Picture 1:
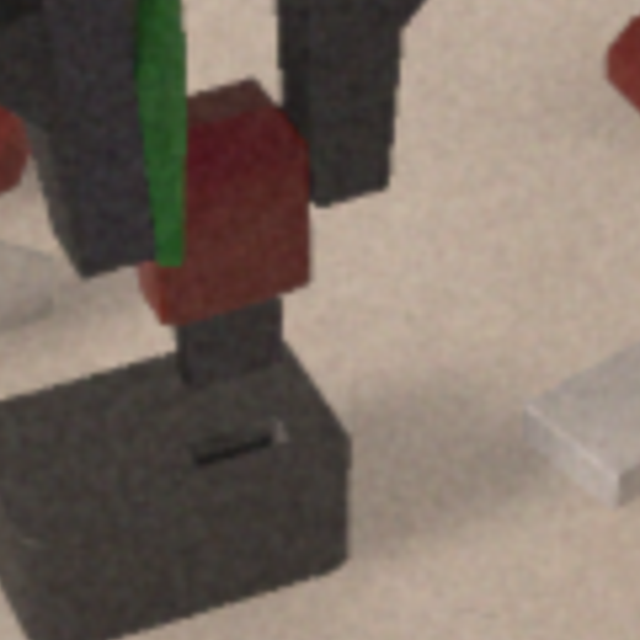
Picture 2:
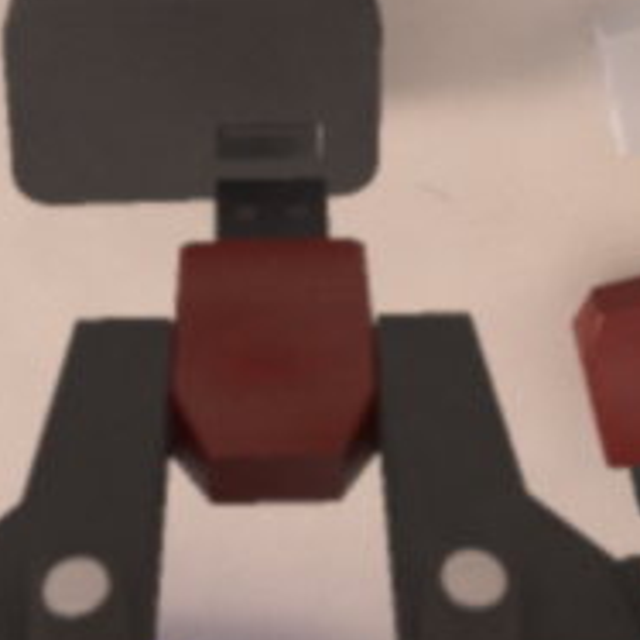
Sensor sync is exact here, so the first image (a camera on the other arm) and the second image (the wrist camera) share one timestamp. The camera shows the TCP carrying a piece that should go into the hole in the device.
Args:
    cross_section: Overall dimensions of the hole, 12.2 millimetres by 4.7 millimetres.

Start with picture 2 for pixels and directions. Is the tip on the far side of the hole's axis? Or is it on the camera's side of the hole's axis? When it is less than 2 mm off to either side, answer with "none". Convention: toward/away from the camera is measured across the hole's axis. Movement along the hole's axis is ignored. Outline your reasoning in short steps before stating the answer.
Picture 2: tip at (271, 194), hole at (268, 142)
Picture 1: tip at (230, 366), hole at (236, 442)
Let g be the gap along the axis, d the offset away from picture 2's camera, and s the offset to the right in picture 2
s ≈ 0.1 mm
In picture 2 it looks 5.4 mm out along the axis: 0.58 g + 0.81 d = 5.4
In picture 1 it looks 8.8 mm out along the axis: 0.75 g - 0.61 d + 0.26 s = 8.8
Solving: g = 10.8 mm, d = -1.1 mm
=> none
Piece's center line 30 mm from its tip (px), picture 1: (217, 158)
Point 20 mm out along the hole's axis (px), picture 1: (231, 311)
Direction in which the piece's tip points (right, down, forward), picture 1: [0.02, 0.65, 0.76]
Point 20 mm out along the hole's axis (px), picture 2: (274, 261)
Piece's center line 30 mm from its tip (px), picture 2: (274, 413)
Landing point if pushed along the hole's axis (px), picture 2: (268, 133)
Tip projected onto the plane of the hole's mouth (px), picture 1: (233, 436)
